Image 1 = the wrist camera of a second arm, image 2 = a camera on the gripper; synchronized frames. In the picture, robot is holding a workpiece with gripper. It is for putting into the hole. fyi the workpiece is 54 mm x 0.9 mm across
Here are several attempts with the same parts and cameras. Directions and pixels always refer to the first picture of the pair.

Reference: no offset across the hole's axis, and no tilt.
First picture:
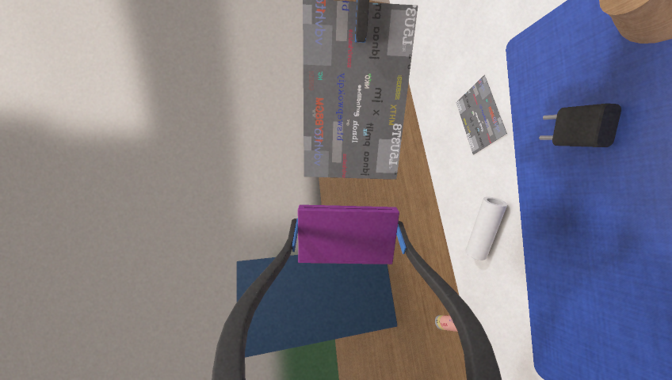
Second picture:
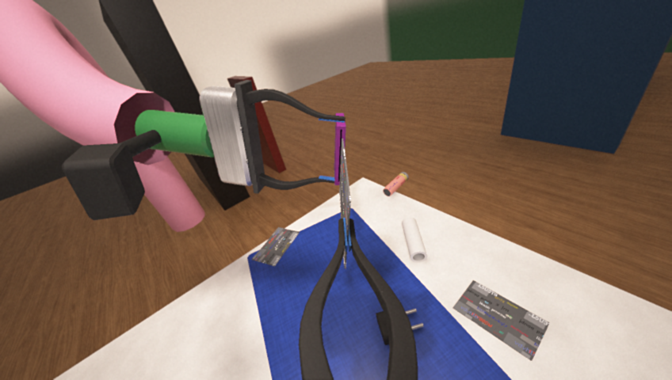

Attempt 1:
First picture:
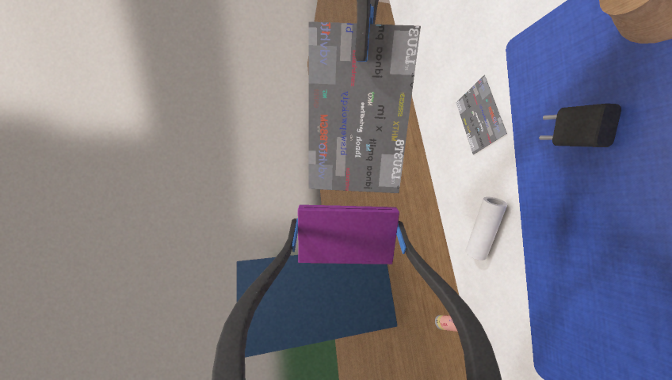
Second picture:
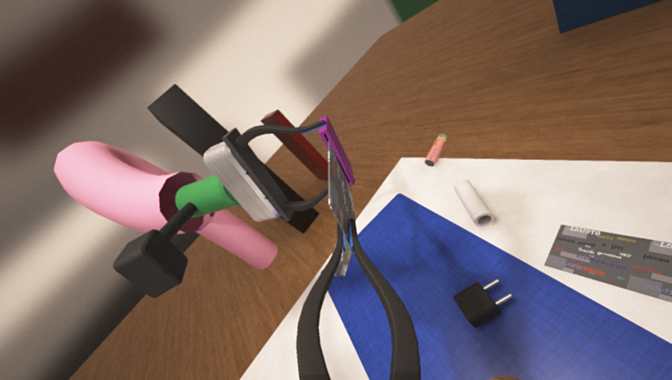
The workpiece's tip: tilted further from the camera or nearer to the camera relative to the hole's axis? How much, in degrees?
0.0°
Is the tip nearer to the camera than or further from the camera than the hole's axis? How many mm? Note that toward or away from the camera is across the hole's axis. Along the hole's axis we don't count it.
Further, 1.3 mm
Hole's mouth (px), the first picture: (348, 208)
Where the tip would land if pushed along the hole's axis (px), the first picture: (352, 207)

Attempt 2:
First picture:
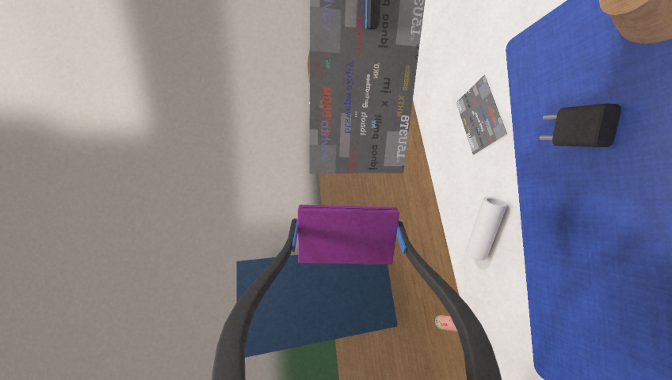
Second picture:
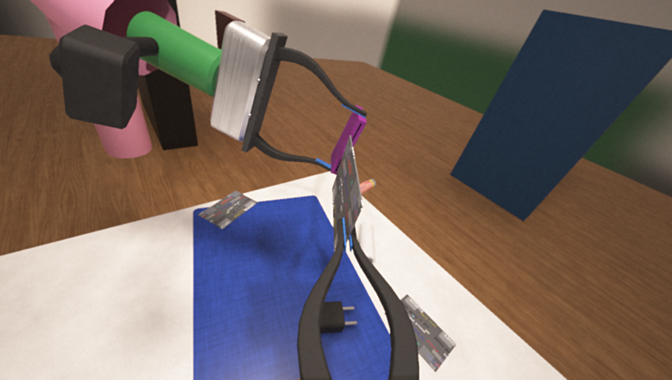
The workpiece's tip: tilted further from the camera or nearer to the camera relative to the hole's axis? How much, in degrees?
Nearer, 1.7°
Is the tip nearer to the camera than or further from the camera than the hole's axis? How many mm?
Nearer, 5.4 mm
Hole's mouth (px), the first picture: (348, 208)
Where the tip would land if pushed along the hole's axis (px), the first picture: (355, 212)

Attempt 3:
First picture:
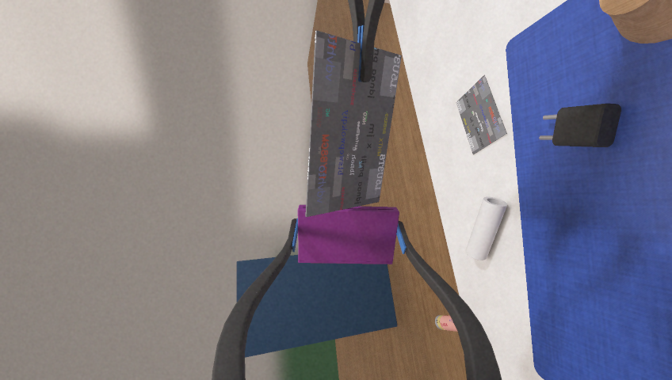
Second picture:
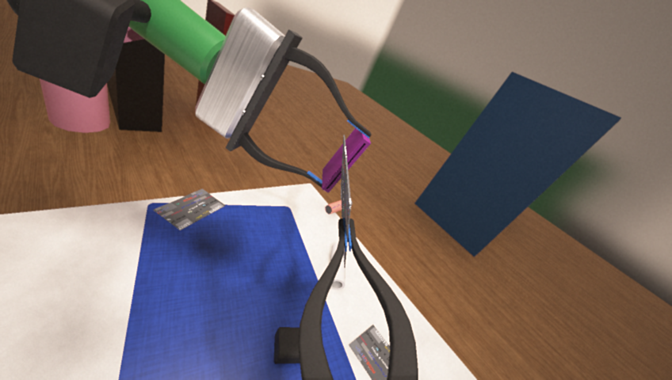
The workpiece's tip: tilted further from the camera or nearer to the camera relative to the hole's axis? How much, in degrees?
Nearer, 1.3°
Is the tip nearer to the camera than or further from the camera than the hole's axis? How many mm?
Nearer, 4.5 mm
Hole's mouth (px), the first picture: (348, 208)
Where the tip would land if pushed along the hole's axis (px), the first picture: (345, 211)

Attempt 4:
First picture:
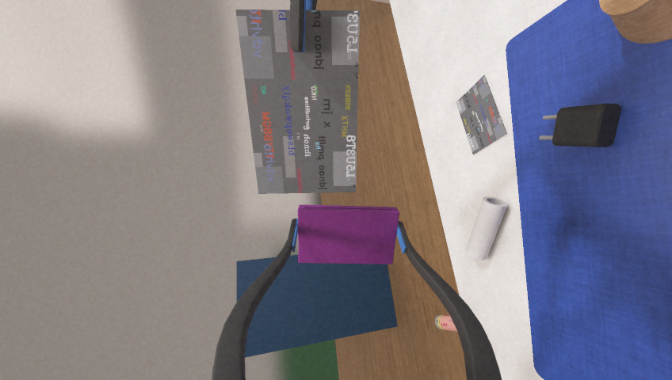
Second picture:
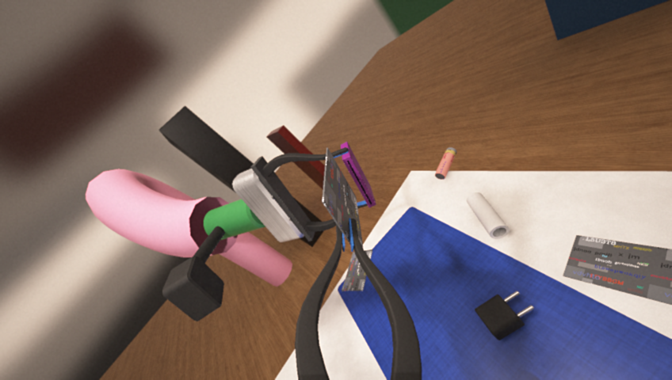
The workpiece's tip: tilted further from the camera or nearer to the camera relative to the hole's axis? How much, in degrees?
Further, 0.5°
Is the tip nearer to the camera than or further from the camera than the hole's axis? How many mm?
Nearer, 8.2 mm
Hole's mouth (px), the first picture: (348, 208)
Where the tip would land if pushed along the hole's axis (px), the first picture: (307, 212)
